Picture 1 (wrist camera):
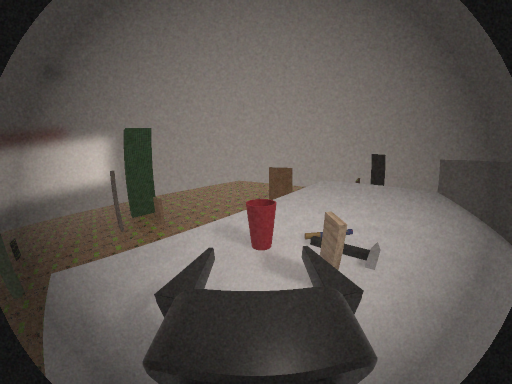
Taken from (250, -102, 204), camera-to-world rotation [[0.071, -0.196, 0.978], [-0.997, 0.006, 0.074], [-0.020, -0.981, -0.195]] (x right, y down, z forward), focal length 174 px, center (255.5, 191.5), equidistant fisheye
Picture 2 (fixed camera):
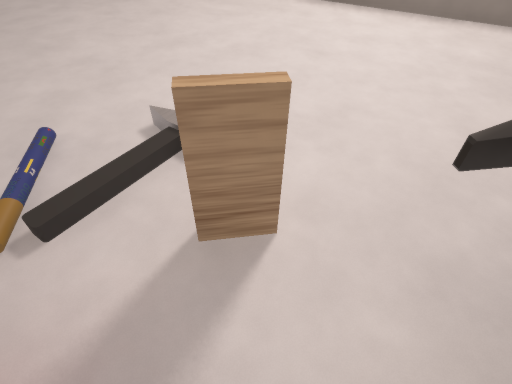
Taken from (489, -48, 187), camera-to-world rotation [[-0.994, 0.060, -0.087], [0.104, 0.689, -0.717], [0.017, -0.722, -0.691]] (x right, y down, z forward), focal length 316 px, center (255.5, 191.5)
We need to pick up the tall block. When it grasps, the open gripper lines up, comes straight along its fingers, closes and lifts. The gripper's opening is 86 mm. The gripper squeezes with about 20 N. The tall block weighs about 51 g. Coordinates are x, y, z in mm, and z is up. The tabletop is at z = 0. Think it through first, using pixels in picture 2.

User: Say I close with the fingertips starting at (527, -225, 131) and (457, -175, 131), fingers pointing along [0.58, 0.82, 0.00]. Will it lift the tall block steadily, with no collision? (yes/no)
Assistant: Open fingertips: (144, 37) and (298, 74)
Their height above the table: 131 mm
Way in: clear.
Between the pads: nothing. They close 5 mm to the side of it.
Answer: no
